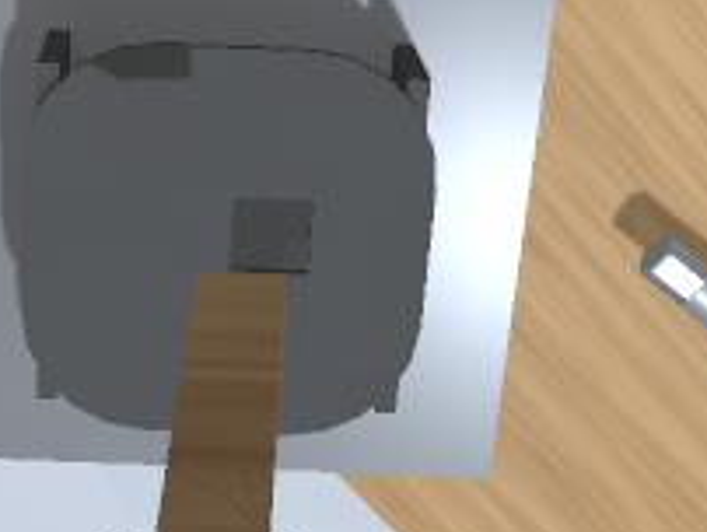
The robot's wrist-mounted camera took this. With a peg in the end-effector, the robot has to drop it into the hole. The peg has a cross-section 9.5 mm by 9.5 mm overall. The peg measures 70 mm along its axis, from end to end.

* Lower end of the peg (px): (241, 308)
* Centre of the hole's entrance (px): (270, 236)
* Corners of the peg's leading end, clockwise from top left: (196, 270), (286, 274), (284, 346), (197, 342)
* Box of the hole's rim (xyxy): [229, 197, 313, 274]
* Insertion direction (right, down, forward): [0.00, -0.42, 0.91]
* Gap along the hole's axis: 45.0 mm
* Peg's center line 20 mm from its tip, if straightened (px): (245, 393)
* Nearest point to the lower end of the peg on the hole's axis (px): (286, 385)
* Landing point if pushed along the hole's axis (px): (233, 171)

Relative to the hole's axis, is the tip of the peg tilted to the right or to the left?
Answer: Right

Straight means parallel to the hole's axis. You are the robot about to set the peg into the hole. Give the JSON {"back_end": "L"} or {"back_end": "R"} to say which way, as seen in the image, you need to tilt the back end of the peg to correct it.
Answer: {"back_end": "R"}

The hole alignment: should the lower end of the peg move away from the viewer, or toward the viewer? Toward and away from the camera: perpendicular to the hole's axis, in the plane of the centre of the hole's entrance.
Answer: Away

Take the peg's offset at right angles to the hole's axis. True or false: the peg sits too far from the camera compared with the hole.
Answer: False

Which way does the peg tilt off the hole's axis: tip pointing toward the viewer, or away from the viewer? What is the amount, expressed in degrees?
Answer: 11 degrees toward

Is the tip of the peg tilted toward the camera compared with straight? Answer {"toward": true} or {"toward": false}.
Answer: {"toward": true}
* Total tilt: 13 degrees
